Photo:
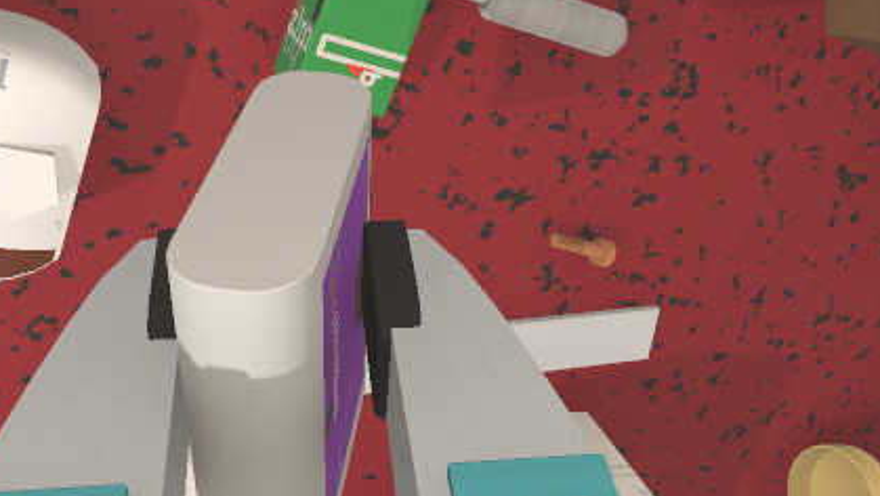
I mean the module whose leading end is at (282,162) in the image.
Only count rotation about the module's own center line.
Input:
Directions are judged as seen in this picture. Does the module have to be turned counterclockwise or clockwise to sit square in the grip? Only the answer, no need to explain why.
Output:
Counterclockwise
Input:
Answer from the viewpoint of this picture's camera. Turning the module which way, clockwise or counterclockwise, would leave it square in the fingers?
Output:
Counterclockwise
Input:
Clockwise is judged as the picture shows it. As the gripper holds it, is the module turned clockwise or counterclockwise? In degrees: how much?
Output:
Clockwise, 15°
